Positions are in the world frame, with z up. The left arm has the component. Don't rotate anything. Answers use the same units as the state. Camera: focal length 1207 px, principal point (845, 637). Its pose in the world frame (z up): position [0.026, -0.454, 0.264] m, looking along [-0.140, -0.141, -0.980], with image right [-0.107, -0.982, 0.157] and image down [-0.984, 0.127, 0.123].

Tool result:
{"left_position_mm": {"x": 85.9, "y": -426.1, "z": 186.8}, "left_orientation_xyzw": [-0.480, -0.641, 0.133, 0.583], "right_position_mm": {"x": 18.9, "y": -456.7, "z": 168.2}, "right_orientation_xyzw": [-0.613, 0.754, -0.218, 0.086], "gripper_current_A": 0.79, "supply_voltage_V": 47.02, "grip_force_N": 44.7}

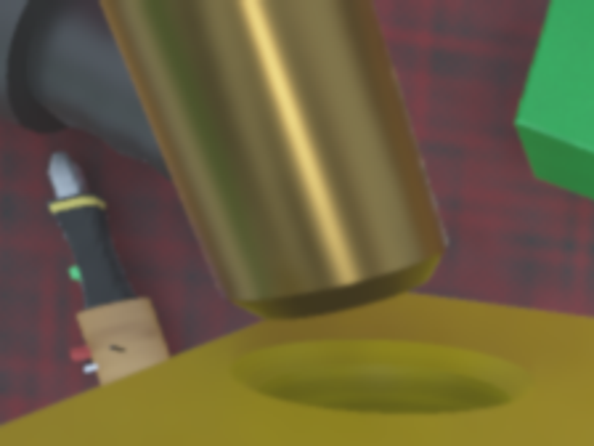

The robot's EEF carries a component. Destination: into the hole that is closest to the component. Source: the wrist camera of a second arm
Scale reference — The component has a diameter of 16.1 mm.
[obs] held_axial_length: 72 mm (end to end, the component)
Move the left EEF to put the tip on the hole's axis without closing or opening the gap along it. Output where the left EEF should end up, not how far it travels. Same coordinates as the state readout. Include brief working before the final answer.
Now at {"x": 85.9, "y": -426.1, "z": 186.8}
Move by {"x": -2.2, "y": -3.4, "z": 4.4}
x: 85.9 - 2.2 = 83.7
y: -426.1 - 3.4 = -429.5
z: 186.8 + 4.4 = 191.2
Answer: {"x": 83.7, "y": -429.5, "z": 191.2}

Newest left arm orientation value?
[-0.480, -0.641, 0.133, 0.583]
